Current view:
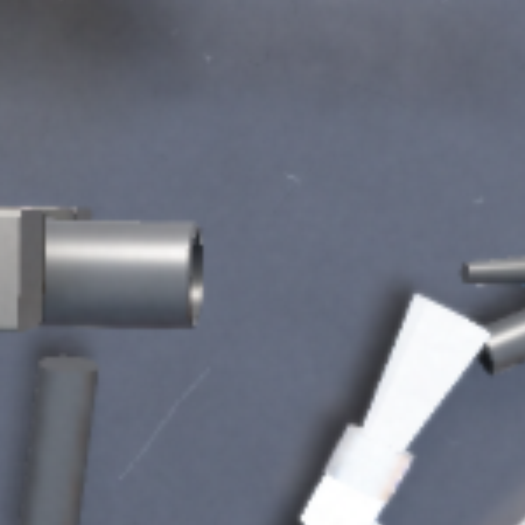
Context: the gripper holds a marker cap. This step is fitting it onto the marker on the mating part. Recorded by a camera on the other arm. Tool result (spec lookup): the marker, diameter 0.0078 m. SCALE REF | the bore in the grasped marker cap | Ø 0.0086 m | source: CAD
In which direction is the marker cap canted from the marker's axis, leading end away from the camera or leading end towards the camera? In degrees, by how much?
towards, 20°
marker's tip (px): (465, 273)
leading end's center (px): (197, 275)
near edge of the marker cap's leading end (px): (189, 275)
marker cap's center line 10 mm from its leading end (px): (90, 274)
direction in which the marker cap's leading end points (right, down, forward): [0.99, 0.02, 0.14]
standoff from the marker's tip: 29.2 mm
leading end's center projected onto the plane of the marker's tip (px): (471, 267)
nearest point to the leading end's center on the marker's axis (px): (193, 281)
